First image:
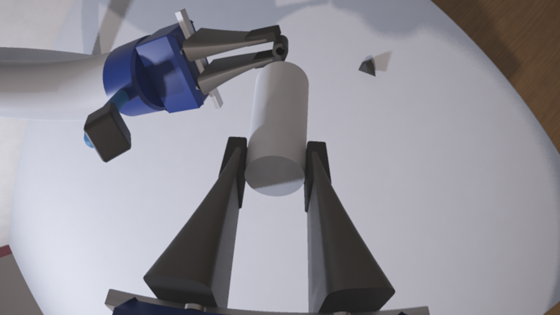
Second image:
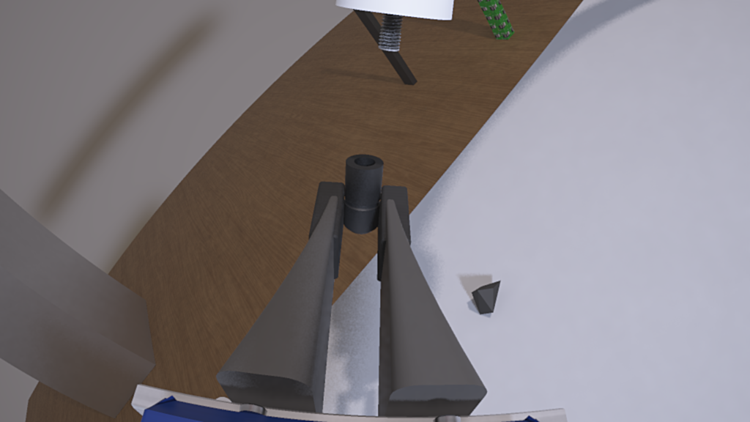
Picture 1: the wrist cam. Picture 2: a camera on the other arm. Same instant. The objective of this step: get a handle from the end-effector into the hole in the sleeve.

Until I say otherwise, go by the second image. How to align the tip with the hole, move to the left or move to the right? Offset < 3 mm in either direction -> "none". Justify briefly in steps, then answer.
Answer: Tip at (388, 49), hole at (364, 161)
Gap along the axis ≈ 34.4 mm
Pushed straight in, it lands at (379, 160)
Its miss has a component of 14.6 px to the right
Scale that way ≈ 3.27 px/mm
Offset = 14.6 / 3.27 = 4.5 mm
Final answer: Left
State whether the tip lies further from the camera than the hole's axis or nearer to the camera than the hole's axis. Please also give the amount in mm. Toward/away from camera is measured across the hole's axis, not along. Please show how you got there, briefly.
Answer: The second image: tip at (388, 49), hole at (364, 161)
The first image: tip at (282, 76), hole at (280, 51)
Let g be the gap along the axis, d the offset away from the second image's camera, and s the offset to the right in the second image
s ≈ 4.5 mm
In the second image it looks 32.0 mm out along the axis: 0.91 g + 0.41 d - 0.01 s = 32.0
In the first image it looks 2.9 mm across the axis (right is positive): 0.95 d + 0.3 s = 2.9
Solving: g = 34.5 mm, d = 1.6 mm
Final answer: Further, 1.6 mm
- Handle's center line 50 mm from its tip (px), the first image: (278, 124)
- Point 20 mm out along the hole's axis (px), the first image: (279, 61)
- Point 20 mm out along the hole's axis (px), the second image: (368, 98)
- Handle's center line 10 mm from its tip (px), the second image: (393, 14)
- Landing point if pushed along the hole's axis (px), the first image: (283, 56)
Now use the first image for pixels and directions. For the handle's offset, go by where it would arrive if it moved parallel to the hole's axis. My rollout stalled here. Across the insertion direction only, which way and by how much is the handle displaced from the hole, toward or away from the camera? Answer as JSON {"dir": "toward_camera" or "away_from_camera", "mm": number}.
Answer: {"dir": "away_from_camera", "mm": 3.8}
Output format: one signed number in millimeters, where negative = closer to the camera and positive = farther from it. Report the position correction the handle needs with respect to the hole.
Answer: -3.8
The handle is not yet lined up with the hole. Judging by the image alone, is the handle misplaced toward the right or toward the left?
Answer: Toward the right
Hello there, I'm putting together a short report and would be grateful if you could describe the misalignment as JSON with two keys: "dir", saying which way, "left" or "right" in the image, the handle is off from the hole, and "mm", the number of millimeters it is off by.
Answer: {"dir": "right", "mm": 2.8}
